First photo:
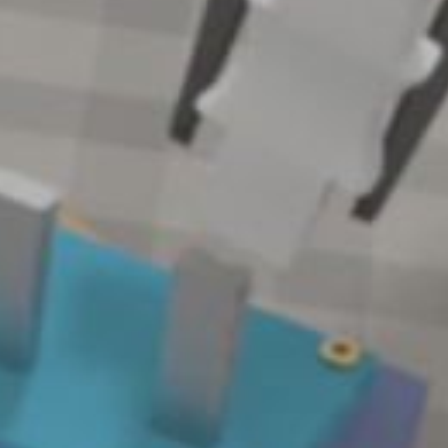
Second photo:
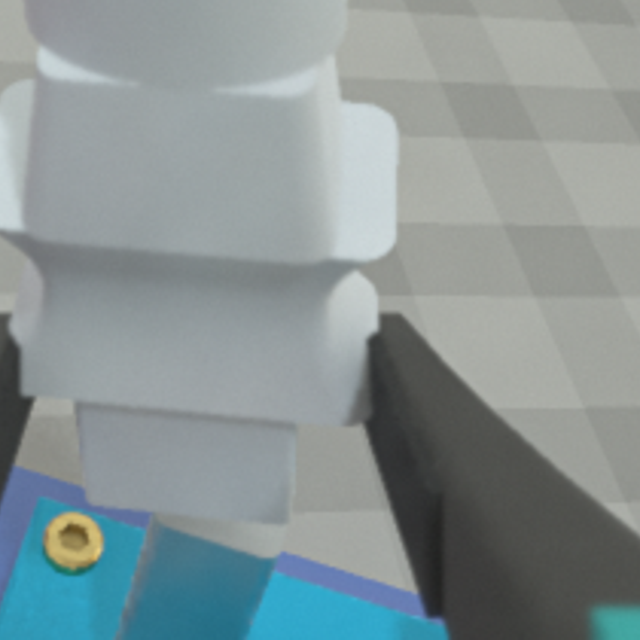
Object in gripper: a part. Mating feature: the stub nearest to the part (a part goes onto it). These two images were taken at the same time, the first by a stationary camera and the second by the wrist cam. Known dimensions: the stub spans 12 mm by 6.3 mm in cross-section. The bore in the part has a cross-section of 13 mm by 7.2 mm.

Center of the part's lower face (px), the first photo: (247, 229)
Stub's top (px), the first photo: (214, 266)
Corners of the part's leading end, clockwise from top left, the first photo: (209, 187), (309, 238), (287, 272), (185, 220)
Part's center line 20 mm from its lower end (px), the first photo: (296, 124)
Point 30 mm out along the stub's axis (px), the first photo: (242, 106)
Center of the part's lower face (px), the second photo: (195, 452)
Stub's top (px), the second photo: (221, 512)
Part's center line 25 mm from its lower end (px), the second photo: (190, 279)
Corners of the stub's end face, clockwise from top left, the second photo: (166, 463), (290, 502), (279, 563), (150, 521)
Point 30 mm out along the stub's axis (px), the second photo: (298, 291)
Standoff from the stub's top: 8.3 mm
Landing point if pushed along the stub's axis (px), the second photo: (177, 507)
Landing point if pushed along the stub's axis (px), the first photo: (239, 272)

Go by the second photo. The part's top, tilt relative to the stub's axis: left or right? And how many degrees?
10° left

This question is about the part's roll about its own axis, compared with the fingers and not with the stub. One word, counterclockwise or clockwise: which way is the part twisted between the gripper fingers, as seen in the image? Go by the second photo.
clockwise

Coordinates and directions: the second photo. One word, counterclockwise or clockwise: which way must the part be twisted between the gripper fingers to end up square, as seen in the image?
counterclockwise

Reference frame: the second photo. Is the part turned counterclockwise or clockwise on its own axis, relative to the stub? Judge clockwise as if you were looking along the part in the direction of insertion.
Counterclockwise

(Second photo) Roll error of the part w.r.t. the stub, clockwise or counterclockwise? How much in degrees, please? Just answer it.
6° counterclockwise

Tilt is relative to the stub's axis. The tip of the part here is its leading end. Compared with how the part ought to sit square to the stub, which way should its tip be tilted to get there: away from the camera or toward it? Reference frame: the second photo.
Toward it

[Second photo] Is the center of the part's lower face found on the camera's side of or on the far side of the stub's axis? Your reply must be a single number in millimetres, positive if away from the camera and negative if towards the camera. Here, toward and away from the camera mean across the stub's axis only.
-1.3

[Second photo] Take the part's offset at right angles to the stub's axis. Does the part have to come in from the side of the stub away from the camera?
No

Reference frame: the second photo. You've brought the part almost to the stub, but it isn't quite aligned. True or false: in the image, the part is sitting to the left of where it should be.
True

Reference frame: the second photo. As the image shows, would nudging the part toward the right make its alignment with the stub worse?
No

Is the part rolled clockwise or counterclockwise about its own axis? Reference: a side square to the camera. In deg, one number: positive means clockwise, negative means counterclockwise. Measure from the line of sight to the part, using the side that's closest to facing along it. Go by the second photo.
8
